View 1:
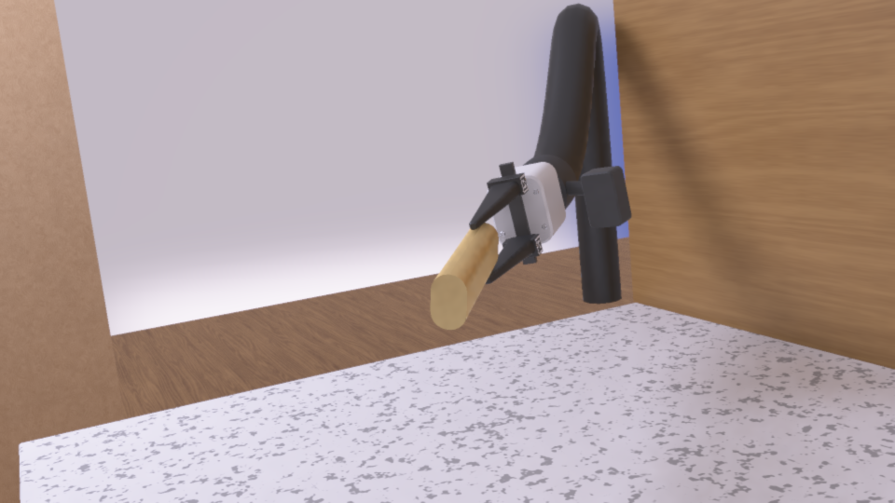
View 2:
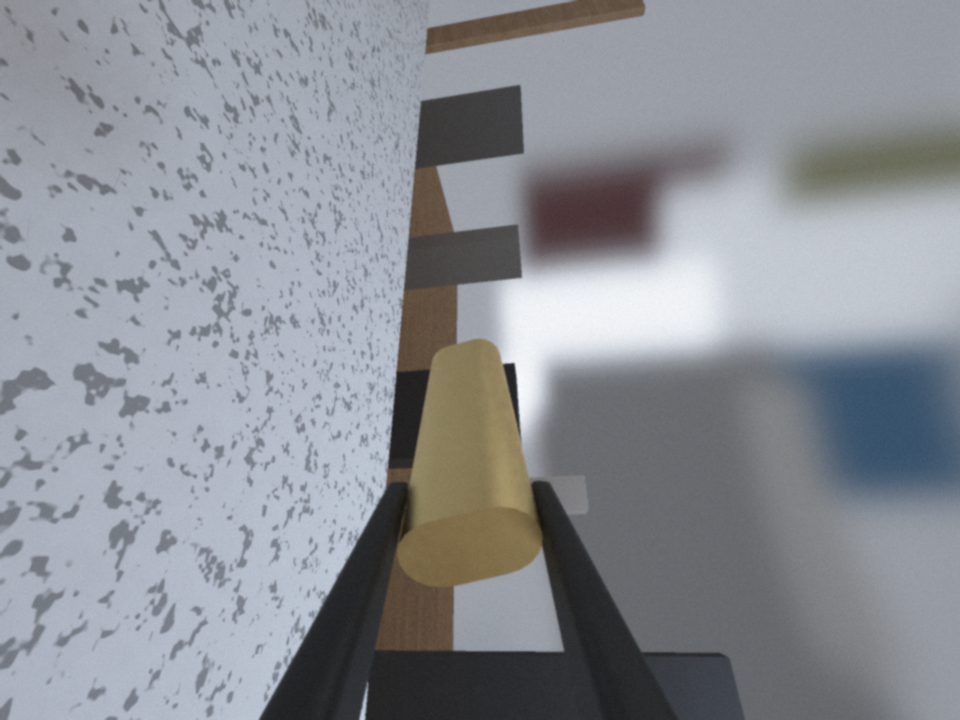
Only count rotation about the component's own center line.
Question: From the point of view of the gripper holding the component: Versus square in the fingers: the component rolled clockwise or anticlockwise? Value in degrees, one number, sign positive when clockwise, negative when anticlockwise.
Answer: -16
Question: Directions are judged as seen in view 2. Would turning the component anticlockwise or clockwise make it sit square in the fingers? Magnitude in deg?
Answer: Clockwise, 16 deg
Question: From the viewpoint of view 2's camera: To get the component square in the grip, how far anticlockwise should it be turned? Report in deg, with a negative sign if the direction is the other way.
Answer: -16
